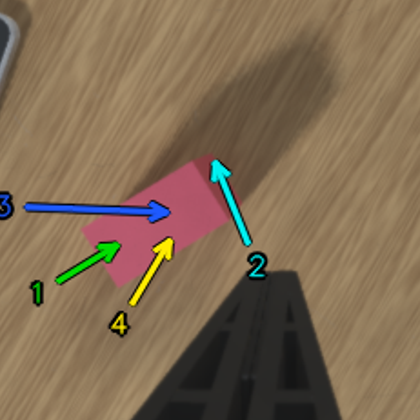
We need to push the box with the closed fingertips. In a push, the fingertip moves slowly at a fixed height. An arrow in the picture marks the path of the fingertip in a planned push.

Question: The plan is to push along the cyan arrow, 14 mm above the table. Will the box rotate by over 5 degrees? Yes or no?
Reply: Yes
